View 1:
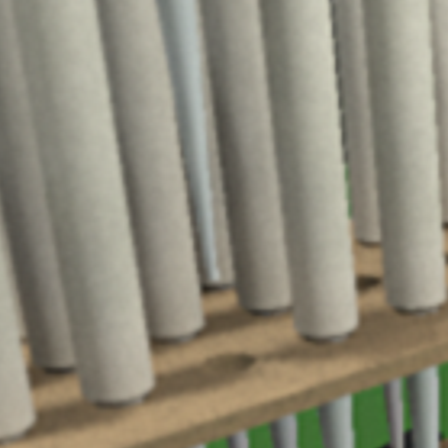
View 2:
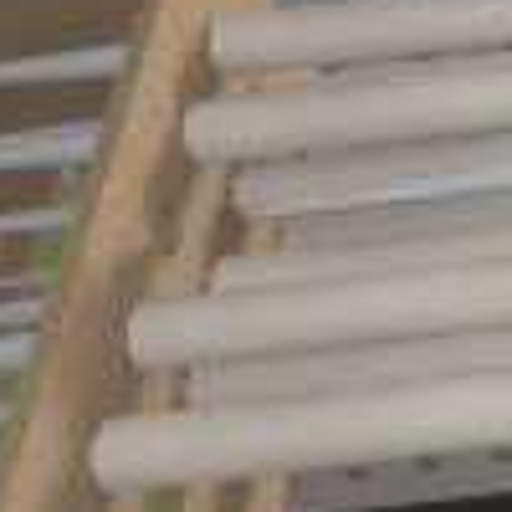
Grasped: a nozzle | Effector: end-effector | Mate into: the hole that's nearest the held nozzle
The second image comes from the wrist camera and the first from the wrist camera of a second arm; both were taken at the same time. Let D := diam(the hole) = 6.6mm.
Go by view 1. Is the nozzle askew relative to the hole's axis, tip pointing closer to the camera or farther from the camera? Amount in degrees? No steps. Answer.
2 degrees farther

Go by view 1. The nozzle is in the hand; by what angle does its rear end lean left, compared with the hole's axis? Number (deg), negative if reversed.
0

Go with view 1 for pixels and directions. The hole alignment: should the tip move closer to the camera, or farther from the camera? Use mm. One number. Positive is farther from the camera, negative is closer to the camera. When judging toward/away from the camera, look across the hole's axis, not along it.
0.5

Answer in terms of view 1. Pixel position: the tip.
(212, 279)

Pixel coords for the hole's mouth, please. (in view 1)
(228, 362)

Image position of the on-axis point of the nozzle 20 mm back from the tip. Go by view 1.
(189, 106)

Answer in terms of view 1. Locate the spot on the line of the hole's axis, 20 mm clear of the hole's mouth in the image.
(206, 198)

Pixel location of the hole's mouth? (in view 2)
(166, 230)

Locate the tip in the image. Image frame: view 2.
(257, 214)

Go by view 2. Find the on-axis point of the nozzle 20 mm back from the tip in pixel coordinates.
(424, 188)

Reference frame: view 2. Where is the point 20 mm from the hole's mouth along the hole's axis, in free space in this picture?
(336, 210)

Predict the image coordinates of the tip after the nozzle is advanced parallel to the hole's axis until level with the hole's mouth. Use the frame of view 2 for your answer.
(166, 225)

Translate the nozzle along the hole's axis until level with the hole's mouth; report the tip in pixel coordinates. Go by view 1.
(224, 365)

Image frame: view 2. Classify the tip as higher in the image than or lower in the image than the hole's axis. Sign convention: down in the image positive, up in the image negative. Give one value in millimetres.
-0.7

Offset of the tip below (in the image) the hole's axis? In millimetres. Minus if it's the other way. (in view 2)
-0.7

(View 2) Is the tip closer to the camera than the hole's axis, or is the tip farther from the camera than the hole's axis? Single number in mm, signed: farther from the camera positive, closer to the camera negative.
0.2
